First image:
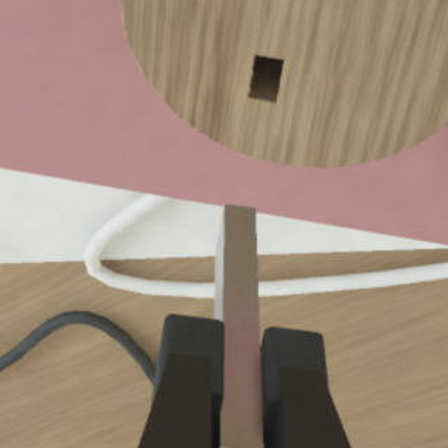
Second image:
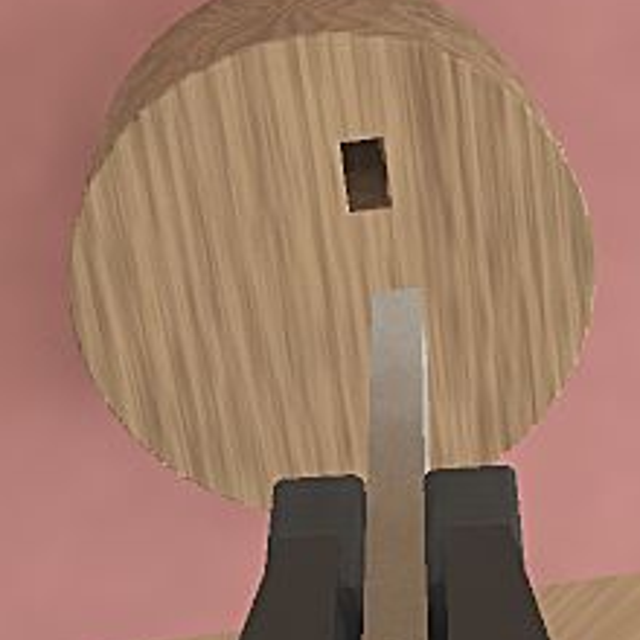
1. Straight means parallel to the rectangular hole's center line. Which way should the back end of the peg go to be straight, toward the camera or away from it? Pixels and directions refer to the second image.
Toward the camera, by 7°.
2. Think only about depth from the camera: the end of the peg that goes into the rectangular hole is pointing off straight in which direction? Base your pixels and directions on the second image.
Toward the camera
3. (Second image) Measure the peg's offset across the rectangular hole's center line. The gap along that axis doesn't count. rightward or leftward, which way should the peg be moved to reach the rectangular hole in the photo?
leftward
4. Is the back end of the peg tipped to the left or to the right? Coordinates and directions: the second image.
left
